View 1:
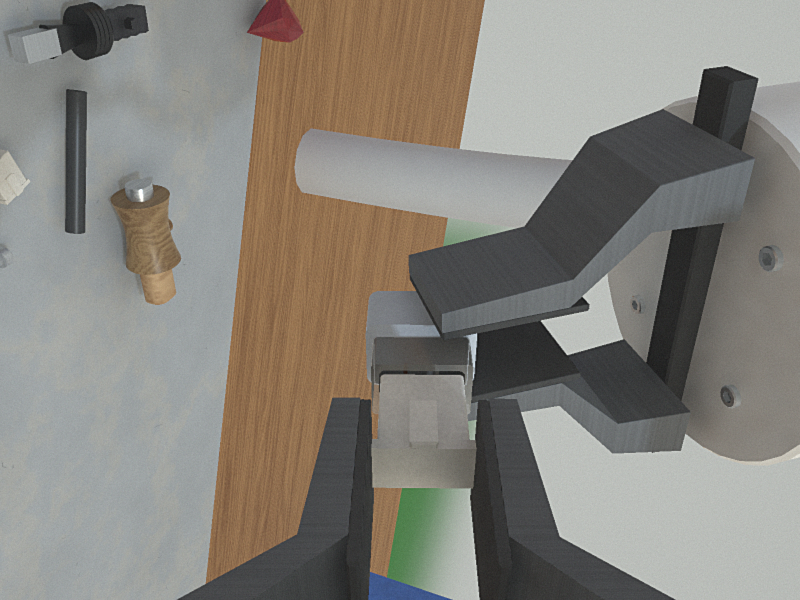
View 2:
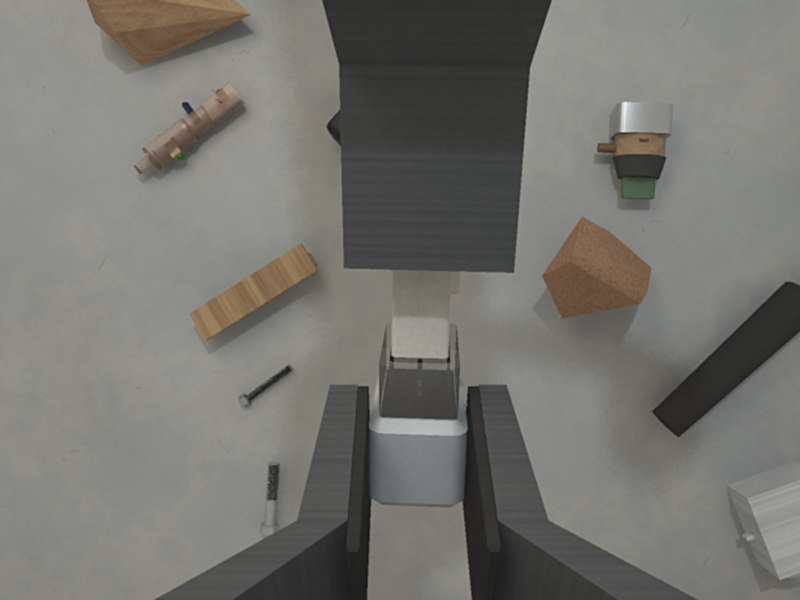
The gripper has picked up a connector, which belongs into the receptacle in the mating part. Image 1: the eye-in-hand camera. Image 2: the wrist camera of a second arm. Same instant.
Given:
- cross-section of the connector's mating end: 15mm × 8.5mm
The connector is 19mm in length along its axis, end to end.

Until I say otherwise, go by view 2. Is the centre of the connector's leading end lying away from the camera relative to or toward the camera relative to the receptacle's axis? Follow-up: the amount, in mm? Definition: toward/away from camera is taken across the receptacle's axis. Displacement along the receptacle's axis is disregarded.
0.0 mm
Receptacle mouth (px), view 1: (421, 390)
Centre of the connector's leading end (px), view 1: (421, 391)
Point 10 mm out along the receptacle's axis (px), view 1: (422, 428)
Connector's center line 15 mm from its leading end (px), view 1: (423, 451)
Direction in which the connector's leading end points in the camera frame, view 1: [0.01, -0.55, 0.84]
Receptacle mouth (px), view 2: (420, 343)
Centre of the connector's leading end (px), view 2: (420, 340)
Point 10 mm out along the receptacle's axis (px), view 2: (422, 283)
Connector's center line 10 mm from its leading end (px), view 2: (422, 280)
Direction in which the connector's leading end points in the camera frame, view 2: [-0.01, 0.95, 0.32]
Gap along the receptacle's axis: 0.4 mm
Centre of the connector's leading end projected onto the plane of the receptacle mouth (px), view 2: (420, 343)
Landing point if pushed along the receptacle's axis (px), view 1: (421, 390)
